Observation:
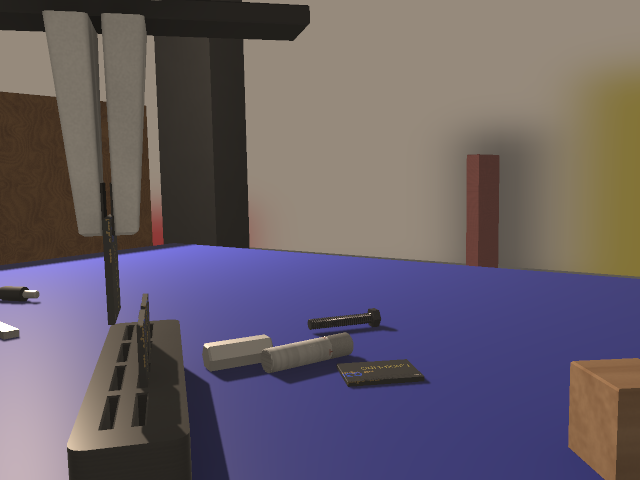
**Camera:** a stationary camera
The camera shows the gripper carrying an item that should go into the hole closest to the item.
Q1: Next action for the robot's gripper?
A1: It's lined up and straight, so slide it straight in.
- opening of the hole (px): [118, 377]
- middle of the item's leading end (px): [114, 316]
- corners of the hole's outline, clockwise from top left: [116, 366], [125, 365], [120, 389], [110, 390]
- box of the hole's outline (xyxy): [110, 365, 125, 390]
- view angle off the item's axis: 77.9 deg
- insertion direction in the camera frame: [0.02, 0.99, 0.11]
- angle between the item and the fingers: 0.3 deg
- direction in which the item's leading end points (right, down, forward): [0.02, 0.99, 0.11]
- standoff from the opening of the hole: 20.1 mm
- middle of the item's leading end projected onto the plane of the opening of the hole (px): [118, 377]
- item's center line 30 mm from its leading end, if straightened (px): [109, 222]
